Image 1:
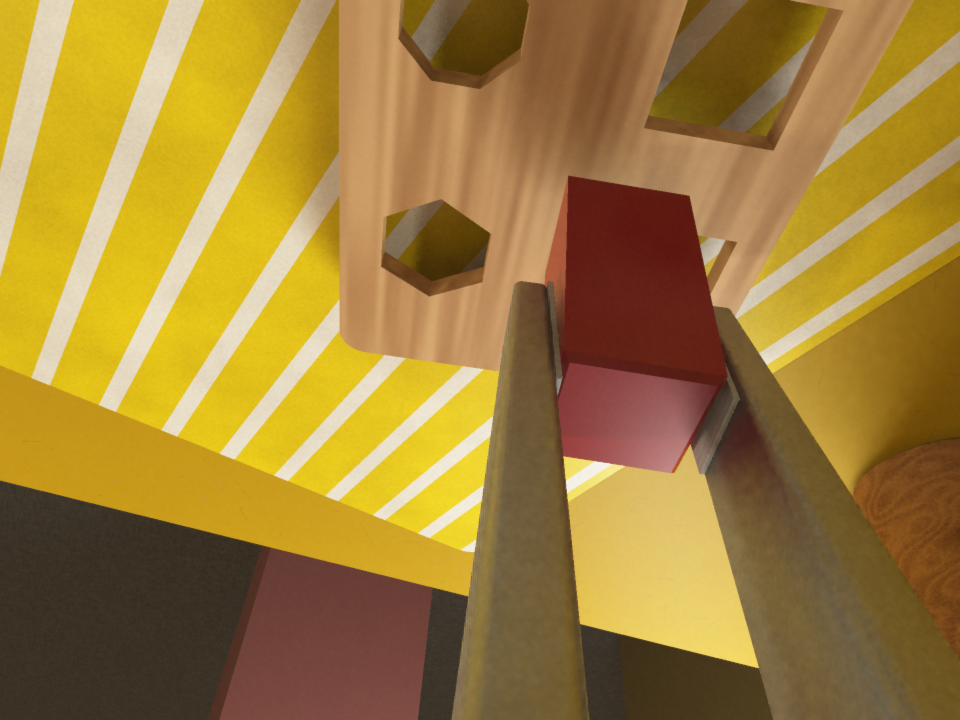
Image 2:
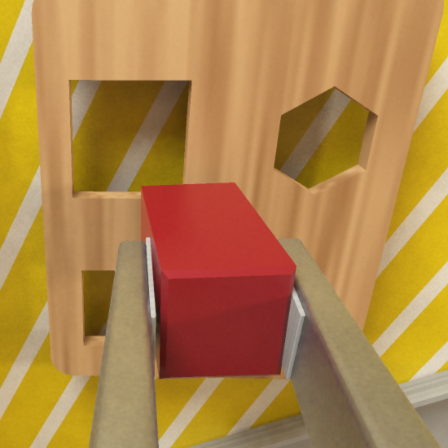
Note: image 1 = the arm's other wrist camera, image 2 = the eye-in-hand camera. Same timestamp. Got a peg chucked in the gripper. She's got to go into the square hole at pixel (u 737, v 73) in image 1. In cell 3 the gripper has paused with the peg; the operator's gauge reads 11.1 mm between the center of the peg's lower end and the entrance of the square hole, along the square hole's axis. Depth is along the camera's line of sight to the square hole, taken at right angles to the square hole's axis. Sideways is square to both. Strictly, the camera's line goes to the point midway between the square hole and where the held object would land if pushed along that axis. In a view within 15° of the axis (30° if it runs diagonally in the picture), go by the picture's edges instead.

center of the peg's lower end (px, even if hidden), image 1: (613, 233)
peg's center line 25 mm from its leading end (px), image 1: (617, 307)
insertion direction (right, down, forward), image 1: [0.05, -0.71, 0.70]
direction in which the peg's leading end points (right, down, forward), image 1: [0.10, -0.70, 0.71]
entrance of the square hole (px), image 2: (126, 310)
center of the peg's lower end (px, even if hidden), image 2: (185, 226)
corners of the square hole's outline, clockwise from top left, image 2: (81, 270), (172, 271), (167, 347), (83, 345)
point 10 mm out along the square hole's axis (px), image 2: (126, 326)
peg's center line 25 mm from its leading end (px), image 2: (200, 265)
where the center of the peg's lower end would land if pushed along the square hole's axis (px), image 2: (181, 212)
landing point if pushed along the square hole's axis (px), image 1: (609, 204)
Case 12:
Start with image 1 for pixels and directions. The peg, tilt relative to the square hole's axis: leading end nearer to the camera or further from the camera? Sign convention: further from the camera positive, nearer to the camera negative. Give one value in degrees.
2
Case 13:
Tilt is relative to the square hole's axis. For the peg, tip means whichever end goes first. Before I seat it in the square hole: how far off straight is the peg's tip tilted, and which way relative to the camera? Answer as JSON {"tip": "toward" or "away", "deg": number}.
{"tip": "away", "deg": 2}
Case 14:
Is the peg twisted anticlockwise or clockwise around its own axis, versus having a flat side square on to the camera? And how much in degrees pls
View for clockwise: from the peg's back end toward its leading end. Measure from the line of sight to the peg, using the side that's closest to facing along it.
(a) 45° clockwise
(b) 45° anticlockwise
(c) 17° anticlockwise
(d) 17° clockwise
d
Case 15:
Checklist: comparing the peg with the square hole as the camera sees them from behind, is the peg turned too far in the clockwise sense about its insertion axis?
No
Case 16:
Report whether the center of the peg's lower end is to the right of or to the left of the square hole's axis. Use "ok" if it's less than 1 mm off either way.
left
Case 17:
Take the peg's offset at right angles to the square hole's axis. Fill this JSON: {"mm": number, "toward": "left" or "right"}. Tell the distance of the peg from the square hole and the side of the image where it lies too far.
{"mm": 31.6, "toward": "left"}
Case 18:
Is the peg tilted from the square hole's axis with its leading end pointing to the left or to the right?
right
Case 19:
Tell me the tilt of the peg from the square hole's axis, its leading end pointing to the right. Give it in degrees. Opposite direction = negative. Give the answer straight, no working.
2
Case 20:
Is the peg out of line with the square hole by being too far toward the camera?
No
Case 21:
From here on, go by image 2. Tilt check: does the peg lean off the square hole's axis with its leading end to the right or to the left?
left
